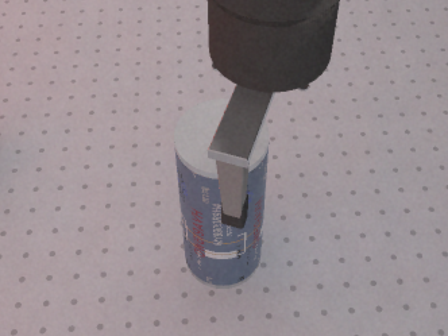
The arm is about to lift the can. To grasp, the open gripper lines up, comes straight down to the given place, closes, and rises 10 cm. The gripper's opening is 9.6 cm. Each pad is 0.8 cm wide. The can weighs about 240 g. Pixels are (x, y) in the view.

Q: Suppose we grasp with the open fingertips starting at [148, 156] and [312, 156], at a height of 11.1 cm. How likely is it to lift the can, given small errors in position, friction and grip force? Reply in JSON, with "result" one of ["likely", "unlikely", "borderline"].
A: {"result": "likely"}
